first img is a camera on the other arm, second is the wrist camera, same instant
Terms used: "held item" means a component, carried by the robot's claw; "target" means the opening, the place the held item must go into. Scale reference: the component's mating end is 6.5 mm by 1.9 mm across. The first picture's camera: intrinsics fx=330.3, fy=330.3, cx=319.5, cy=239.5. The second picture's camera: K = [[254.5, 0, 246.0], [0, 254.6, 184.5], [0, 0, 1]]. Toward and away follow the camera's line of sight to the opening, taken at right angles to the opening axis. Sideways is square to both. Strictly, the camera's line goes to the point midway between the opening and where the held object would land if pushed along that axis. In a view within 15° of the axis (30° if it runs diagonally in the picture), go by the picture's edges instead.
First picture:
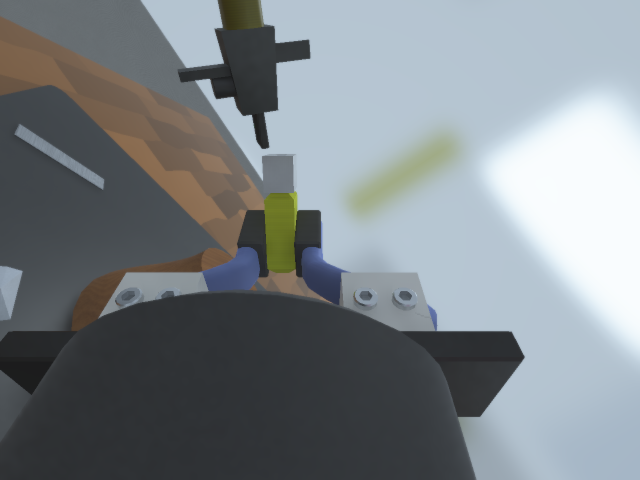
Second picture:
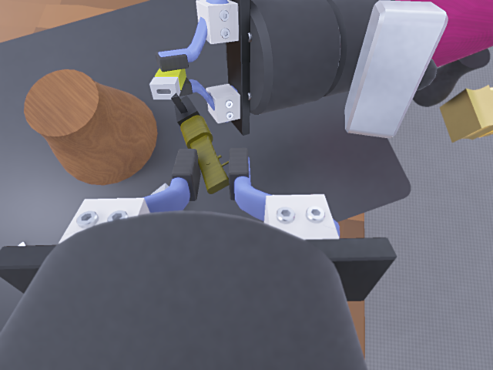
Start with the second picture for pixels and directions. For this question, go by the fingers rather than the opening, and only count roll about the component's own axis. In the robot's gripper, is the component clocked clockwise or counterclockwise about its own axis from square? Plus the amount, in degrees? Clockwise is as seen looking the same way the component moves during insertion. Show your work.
Across its leading end, its midline runs from [176, 103] to [187, 96]
Square in the fingers, that would run from [175, 101] to [188, 98]
So it's rolled about 20° counterclockwise
Answer: 20° counterclockwise
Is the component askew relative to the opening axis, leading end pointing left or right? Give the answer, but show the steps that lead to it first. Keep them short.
Leading end at [182, 99]
50 mm back along its center line: [208, 160]
If it were straight, that would be at [160, 160]
The difference has a component of 43.2 px right
At about 2.71 px/mm, that's 43.2 / 2.71 = 15.9 mm
Its rear end leans asin(15.9 / 50) = 19° that way, so its leading end points left
Answer: Left
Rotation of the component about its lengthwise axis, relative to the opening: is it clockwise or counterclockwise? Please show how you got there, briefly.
Across its leading end, its midline runs from [176, 103] to [187, 96]
Matched to the opening, that would run from [175, 101] to [188, 98]
So it's rolled about 21° counterclockwise
Answer: Counterclockwise
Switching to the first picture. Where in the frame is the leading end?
[262, 144]
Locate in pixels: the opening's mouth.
[280, 155]
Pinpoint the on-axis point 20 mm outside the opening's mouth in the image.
[277, 73]
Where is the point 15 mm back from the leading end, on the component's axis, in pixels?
[251, 76]
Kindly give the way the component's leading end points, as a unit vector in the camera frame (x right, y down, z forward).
[0.06, 0.80, 0.60]
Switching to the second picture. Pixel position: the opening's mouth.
[163, 91]
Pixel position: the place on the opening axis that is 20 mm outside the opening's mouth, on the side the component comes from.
[154, 110]
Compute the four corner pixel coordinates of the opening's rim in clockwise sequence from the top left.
[156, 89], [170, 89], [171, 94], [157, 94]
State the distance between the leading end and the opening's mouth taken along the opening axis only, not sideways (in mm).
2.9
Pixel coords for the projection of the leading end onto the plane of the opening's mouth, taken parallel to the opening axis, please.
[183, 97]
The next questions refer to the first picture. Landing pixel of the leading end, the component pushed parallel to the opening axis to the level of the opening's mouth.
[263, 156]
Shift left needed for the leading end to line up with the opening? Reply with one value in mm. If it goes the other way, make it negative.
-4.3
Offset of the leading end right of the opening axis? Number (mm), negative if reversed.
-4.3
